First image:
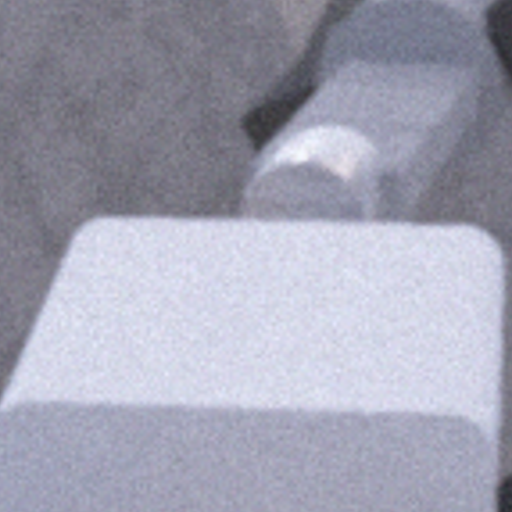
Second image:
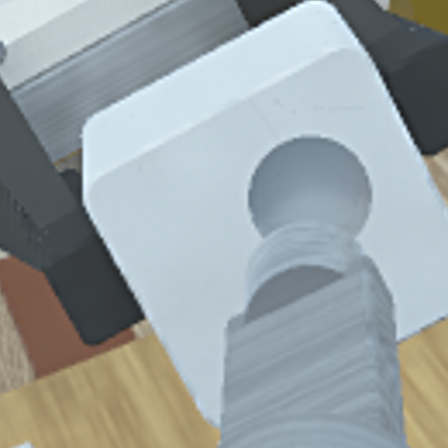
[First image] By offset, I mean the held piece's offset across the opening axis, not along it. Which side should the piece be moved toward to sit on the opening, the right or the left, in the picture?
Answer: left
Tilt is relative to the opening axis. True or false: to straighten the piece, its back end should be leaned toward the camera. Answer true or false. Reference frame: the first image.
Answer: true
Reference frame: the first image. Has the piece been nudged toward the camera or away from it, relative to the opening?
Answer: Toward it
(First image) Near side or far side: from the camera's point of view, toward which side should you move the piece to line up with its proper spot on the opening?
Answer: Far side
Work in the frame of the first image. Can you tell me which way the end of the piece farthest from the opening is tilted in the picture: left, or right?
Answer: Right
